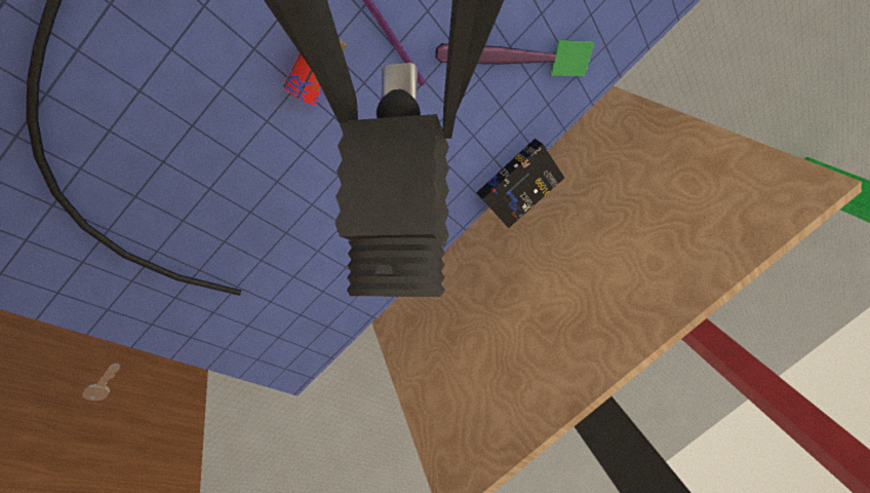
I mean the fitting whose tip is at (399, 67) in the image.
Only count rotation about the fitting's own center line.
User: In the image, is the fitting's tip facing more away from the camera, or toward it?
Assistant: away
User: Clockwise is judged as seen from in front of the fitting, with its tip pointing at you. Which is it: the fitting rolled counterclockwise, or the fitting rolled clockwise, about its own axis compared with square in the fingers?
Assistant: clockwise
